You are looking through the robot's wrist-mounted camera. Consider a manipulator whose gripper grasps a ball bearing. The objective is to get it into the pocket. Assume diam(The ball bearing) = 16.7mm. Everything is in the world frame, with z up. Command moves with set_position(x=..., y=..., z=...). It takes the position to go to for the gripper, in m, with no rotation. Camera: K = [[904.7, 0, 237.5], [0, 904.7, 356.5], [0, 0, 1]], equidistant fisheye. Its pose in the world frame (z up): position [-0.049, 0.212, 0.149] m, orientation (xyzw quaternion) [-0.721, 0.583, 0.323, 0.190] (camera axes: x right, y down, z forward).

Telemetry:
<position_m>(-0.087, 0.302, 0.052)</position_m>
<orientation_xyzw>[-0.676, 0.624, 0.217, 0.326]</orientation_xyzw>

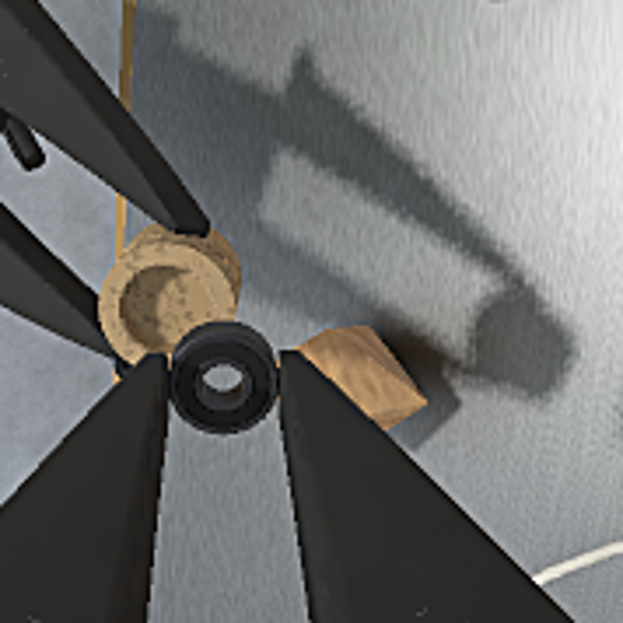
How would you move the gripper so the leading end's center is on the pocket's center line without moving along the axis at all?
set_position(x=-0.088, y=0.311, z=0.060)
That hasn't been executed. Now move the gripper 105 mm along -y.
set_position(x=-0.087, y=0.197, z=0.052)
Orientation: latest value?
[-0.676, 0.624, 0.217, 0.326]
